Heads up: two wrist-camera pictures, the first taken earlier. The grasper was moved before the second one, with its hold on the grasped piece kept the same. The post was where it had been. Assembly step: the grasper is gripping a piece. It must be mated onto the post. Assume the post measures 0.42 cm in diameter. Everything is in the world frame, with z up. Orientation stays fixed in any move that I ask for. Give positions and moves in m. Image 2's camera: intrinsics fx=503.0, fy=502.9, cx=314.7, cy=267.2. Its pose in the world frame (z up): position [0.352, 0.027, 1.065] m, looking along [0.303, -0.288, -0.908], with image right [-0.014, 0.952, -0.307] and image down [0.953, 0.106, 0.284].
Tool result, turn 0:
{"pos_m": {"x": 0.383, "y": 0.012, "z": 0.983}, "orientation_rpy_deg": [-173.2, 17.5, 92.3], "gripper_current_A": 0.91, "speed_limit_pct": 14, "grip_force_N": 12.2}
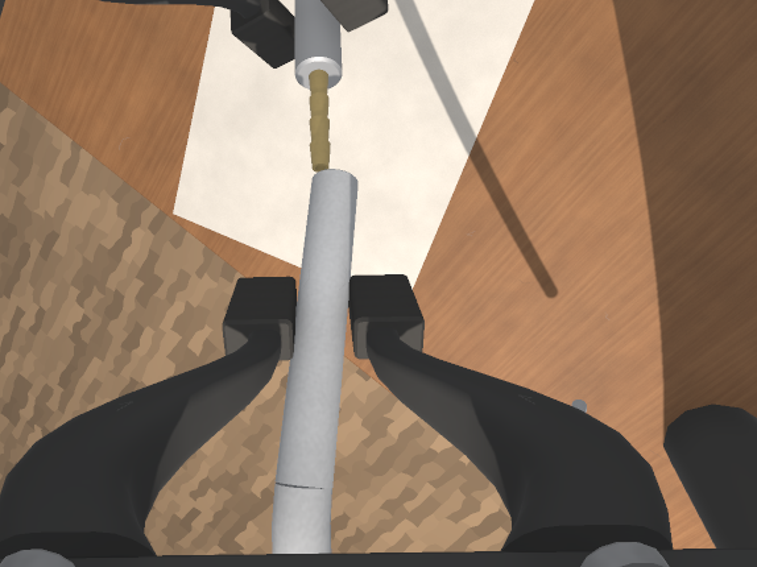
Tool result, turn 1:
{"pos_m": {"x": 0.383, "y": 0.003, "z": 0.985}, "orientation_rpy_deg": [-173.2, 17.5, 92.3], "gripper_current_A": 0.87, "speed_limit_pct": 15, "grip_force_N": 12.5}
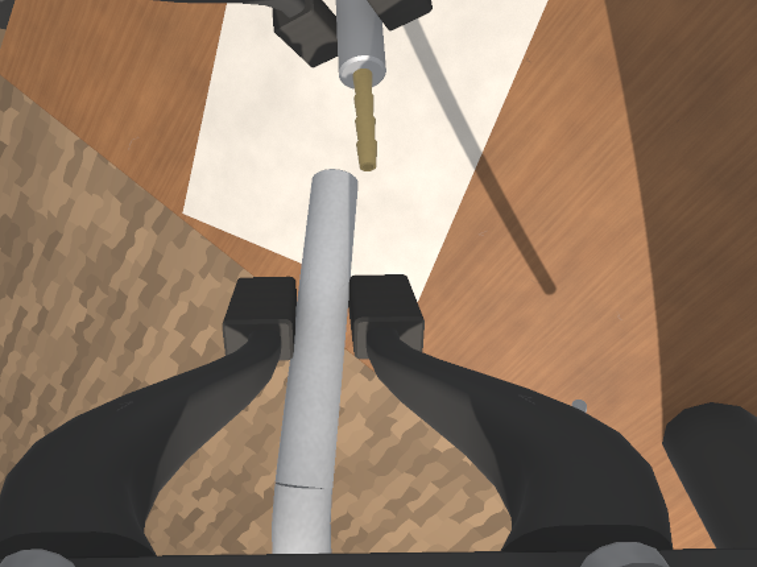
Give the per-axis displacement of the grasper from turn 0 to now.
{"x": 0.000, "y": -0.009, "z": 0.002}
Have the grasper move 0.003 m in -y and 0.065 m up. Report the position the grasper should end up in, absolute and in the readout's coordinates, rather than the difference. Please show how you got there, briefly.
Now at {"x": 0.383, "y": 0.003, "z": 0.985}
Move by {"x": 0.000, "y": -0.003, "z": 0.065}
x: 0.383 + 0.000 = 0.383
y: 0.003 - 0.003 = 0.000
z: 0.985 + 0.065 = 1.050
=> {"x": 0.383, "y": 0.000, "z": 1.050}
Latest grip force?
12.5 N
